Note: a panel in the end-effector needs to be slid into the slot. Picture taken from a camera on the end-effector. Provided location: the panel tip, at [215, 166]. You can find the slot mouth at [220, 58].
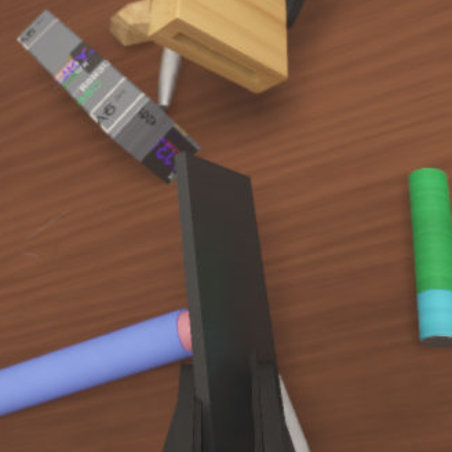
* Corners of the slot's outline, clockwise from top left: [170, 37], [179, 32], [266, 77], [257, 82]
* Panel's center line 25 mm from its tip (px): [227, 273]
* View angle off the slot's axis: 57°
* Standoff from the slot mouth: 32.6 mm
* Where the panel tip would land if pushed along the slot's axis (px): [219, 54]

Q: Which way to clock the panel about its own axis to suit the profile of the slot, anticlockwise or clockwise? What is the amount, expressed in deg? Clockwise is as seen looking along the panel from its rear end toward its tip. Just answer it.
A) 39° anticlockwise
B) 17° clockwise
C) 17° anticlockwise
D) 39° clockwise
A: C

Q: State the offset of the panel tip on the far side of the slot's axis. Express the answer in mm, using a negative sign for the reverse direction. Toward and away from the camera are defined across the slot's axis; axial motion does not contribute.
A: -2.2

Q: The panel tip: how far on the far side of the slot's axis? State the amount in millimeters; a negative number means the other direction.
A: -2.2

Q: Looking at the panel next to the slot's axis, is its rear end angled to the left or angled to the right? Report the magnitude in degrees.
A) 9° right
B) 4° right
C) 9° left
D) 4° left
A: A

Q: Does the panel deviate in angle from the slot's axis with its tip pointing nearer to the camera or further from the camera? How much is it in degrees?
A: 7° nearer

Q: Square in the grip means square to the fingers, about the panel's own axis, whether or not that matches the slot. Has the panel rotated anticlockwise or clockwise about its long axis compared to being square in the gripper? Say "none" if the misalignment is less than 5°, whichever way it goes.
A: Anticlockwise
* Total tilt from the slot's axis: 11°
